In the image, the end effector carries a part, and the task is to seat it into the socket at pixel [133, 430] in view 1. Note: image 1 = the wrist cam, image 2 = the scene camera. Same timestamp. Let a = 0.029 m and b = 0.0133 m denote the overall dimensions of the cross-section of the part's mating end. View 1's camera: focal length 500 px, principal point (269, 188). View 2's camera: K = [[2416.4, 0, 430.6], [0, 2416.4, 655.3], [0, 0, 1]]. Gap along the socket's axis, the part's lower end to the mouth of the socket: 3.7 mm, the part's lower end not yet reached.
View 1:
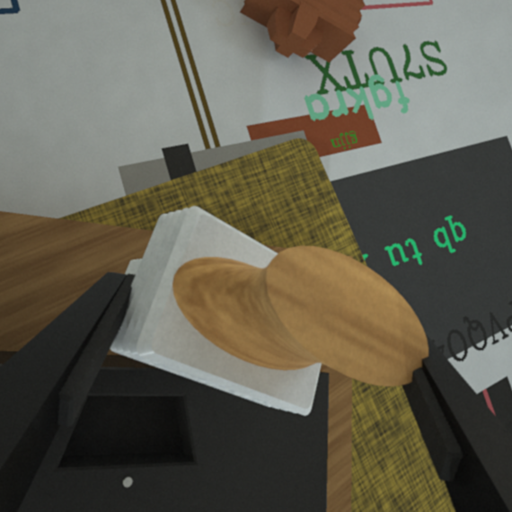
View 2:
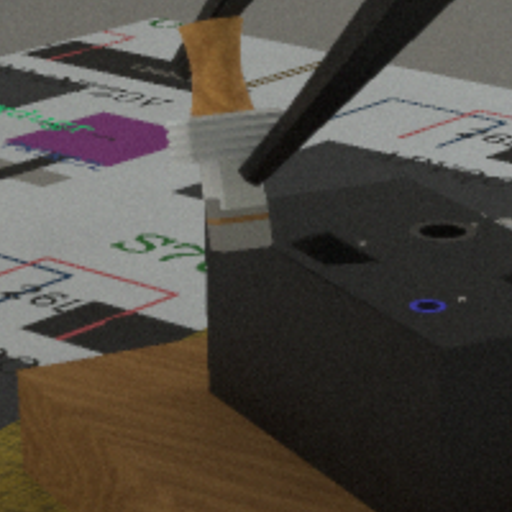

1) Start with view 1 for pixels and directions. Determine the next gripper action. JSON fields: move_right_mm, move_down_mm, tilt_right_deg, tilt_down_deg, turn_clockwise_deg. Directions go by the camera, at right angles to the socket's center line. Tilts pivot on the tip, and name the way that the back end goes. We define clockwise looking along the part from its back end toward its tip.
{"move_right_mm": -4.5, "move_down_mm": 26.8, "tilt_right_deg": -17, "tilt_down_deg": -2, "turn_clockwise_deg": -16}
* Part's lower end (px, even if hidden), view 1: (162, 312)
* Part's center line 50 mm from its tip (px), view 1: (306, 317)
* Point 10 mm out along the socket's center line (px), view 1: (141, 438)
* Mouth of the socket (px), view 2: (329, 249)
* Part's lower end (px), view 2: (240, 248)
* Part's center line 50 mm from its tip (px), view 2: (215, 65)
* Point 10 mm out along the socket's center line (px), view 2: (329, 215)
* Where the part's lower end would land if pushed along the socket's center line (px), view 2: (240, 260)
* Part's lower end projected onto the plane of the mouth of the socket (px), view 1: (159, 312)
